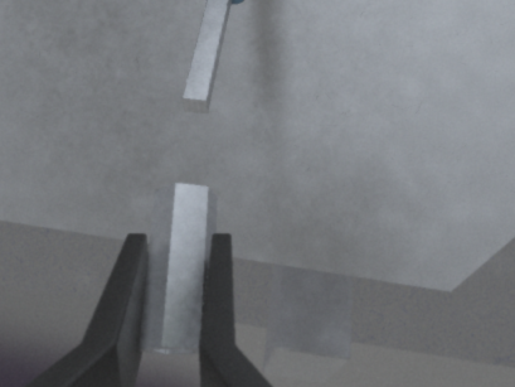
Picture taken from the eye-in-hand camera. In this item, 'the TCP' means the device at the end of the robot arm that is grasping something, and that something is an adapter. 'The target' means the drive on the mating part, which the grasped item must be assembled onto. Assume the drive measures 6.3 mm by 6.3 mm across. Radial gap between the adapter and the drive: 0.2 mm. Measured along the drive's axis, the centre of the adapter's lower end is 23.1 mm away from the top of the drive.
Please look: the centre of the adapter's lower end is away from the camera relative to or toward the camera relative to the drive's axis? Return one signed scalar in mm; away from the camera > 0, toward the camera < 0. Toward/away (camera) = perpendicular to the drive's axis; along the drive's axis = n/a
0

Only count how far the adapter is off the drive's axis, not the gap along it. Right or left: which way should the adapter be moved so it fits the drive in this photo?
left

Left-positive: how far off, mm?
-3 mm

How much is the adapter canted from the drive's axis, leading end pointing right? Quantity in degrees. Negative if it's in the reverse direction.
-8

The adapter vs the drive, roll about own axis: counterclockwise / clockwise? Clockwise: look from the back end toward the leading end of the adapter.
Counterclockwise

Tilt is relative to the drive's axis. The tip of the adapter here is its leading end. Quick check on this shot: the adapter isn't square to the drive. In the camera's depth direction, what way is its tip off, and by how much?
Toward the camera, 4°

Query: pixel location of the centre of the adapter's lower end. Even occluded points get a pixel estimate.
[186, 192]

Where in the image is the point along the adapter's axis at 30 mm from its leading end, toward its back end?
[175, 339]

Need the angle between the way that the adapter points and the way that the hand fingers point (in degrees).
35 deg

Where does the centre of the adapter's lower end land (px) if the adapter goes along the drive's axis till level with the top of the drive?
[205, 108]

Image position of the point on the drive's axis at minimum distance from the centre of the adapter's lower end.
[175, 190]

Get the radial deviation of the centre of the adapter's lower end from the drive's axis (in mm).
3 mm
